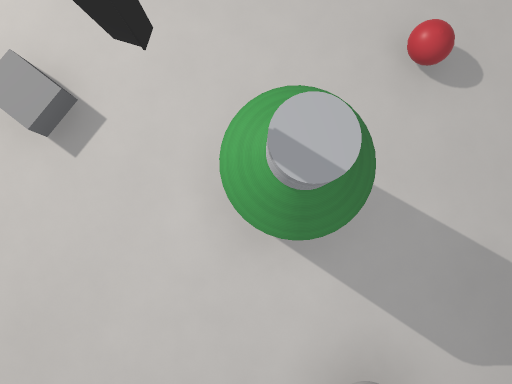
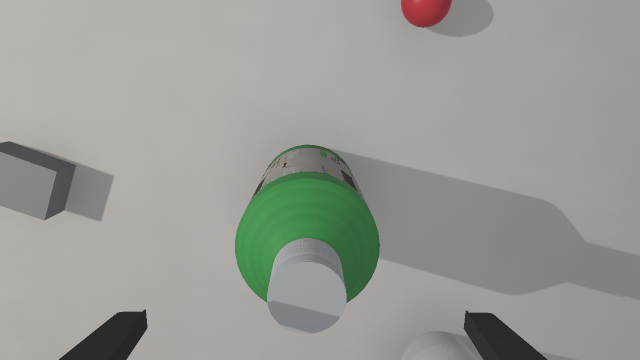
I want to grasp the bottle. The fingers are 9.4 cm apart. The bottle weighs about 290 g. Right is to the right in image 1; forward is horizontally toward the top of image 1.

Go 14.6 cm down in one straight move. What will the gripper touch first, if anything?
The bottle
